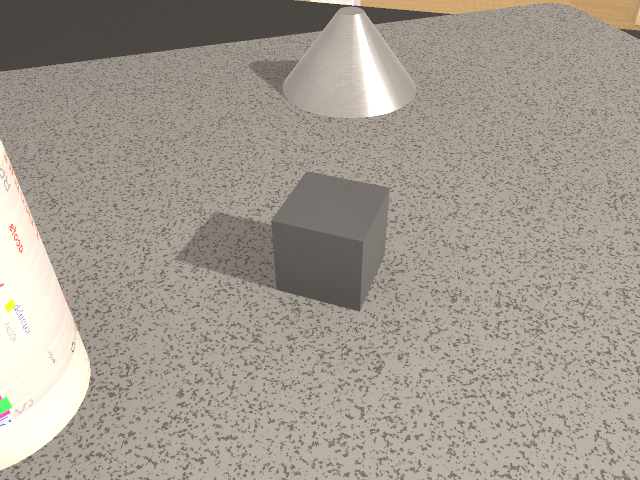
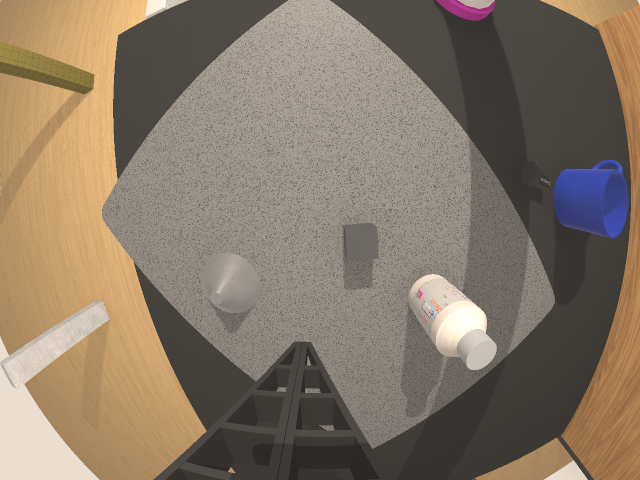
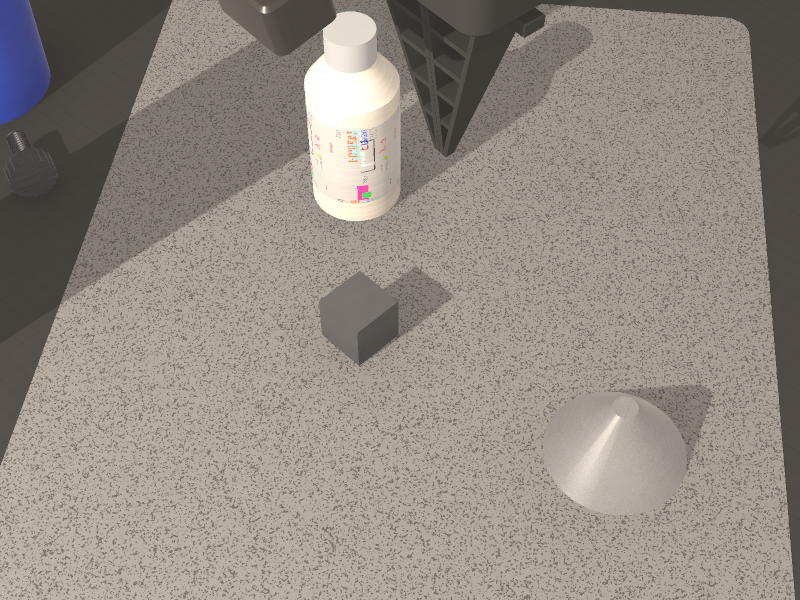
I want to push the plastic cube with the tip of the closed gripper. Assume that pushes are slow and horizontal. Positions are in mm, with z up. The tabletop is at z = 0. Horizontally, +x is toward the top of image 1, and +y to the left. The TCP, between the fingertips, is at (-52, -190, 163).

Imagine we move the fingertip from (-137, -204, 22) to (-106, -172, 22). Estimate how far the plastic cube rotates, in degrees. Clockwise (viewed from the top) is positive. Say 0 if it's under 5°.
15
